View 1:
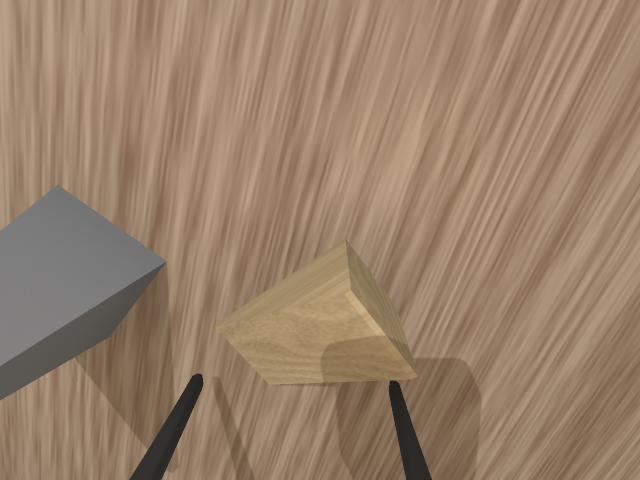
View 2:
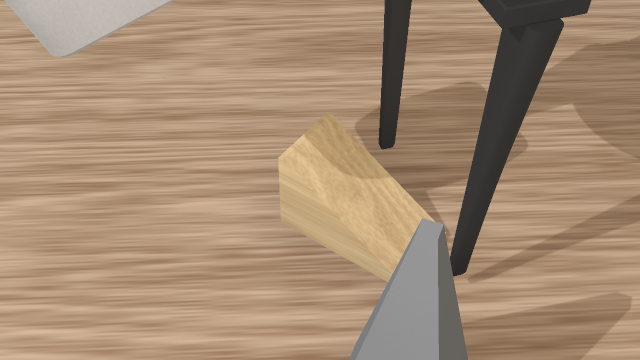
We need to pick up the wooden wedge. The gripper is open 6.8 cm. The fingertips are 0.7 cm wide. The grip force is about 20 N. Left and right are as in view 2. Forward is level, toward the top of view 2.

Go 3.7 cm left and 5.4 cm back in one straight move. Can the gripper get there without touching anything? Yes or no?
No
